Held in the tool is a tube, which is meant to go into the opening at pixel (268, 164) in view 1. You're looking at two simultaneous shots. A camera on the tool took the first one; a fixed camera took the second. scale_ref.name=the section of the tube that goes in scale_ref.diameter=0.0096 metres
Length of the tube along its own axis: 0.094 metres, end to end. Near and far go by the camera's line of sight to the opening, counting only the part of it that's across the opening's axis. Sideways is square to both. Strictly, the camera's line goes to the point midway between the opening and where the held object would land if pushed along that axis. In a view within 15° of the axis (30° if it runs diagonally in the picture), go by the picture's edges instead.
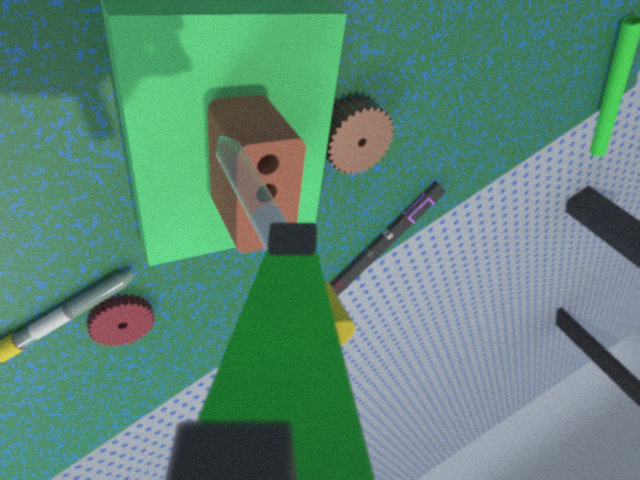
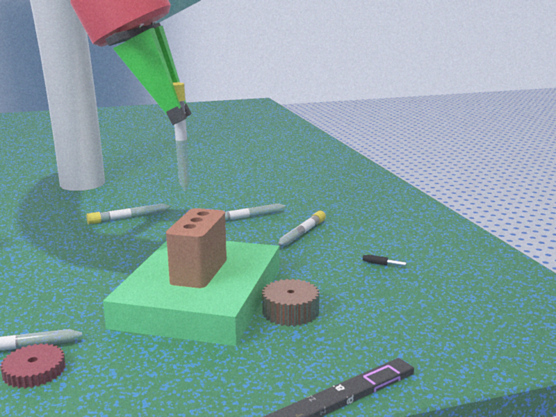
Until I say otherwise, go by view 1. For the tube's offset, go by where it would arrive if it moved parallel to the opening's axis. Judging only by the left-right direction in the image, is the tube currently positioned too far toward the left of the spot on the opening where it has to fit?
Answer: Yes
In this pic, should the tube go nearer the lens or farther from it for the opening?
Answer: Farther
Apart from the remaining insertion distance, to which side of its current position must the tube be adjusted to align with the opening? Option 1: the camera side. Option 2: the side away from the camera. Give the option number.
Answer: 2
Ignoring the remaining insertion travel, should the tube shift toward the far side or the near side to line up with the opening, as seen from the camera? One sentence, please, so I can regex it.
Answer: It should shift toward the far side.
